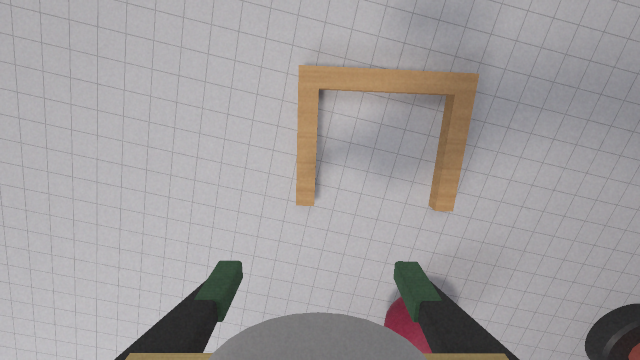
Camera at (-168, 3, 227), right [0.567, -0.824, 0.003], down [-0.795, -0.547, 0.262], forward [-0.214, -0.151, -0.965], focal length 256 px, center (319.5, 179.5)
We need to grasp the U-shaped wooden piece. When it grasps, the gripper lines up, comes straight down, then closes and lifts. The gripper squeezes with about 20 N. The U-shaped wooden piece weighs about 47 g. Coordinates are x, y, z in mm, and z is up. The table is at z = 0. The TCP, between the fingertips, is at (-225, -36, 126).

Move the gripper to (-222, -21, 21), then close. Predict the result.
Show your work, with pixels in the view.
Open fingertips: (265, 183) and (347, 183)
Their height above the table: 21 mm
Way in: clear.
Between the pads: nothing. They close 6 mm short of it.
Answer: The fingers miss it, and close on air.

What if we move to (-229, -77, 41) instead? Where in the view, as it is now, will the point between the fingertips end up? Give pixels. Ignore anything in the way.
(359, 234)

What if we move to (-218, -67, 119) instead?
(379, 282)

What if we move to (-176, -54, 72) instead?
(387, 175)

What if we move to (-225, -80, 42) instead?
(364, 234)
